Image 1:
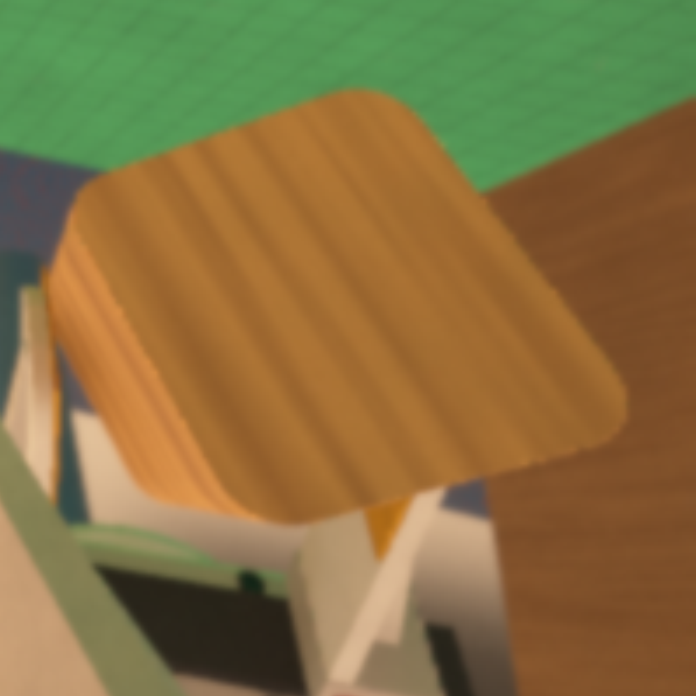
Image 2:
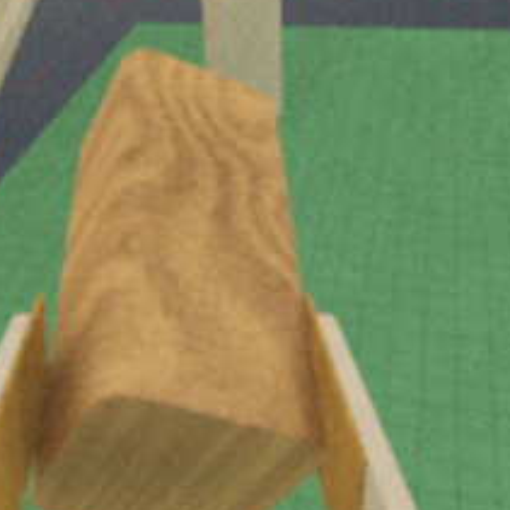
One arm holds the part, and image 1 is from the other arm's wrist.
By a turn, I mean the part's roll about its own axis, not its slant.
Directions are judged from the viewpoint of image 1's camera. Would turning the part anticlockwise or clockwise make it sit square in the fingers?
Clockwise
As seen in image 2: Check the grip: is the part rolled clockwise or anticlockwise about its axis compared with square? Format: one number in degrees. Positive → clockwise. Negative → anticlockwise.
24
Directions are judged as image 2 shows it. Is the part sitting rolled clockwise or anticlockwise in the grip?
Clockwise
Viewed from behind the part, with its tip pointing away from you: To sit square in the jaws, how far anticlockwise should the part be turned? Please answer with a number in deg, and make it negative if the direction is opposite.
24
